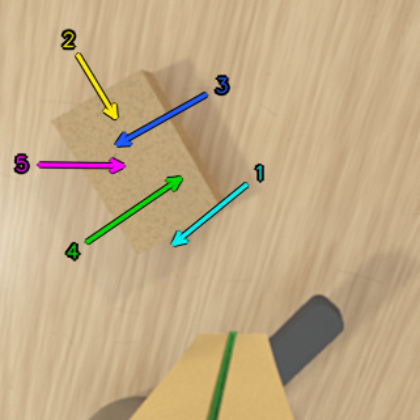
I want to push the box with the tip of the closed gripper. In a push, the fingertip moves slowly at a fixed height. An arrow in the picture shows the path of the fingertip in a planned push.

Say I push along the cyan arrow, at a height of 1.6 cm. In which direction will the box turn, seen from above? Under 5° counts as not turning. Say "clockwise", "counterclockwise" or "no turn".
clockwise
